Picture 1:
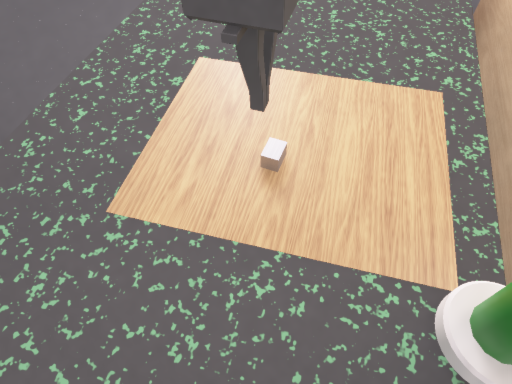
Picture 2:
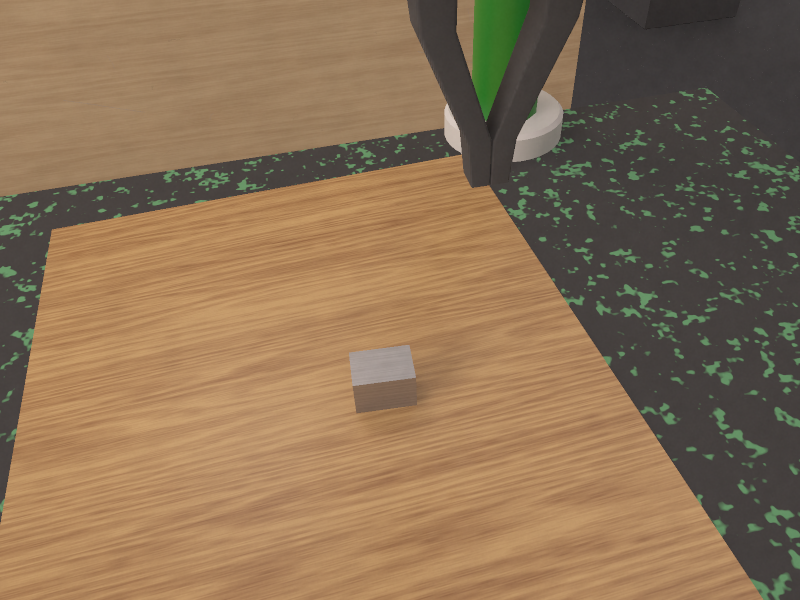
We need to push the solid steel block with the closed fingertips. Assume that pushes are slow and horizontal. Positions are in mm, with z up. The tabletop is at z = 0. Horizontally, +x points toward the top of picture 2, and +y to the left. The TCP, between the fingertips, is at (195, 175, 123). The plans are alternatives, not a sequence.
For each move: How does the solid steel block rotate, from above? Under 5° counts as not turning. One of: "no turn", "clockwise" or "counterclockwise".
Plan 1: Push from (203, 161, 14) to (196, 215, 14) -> counterclockwise
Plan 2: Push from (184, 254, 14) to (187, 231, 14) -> no turn
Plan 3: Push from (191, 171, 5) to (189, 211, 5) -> no turn
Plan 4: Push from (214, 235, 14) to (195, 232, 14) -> counterclockwise
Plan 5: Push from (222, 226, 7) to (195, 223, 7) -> no turn
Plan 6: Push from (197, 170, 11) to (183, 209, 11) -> clockwise
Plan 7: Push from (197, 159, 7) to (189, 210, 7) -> no turn
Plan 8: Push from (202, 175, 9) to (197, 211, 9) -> counterclockwise
